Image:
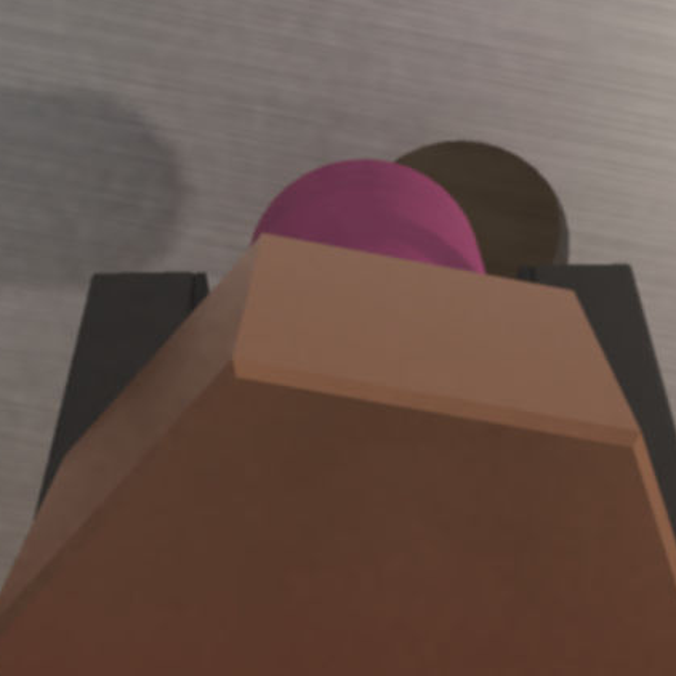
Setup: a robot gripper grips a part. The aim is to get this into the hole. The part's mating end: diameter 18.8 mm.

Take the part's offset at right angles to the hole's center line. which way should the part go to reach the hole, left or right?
right
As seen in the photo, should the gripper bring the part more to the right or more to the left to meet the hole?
It should bring it more to the right.
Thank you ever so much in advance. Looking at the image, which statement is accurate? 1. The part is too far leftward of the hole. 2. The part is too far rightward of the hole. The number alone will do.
1
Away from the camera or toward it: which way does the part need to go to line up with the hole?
away
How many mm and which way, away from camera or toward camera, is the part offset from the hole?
5.8 mm toward the camera.
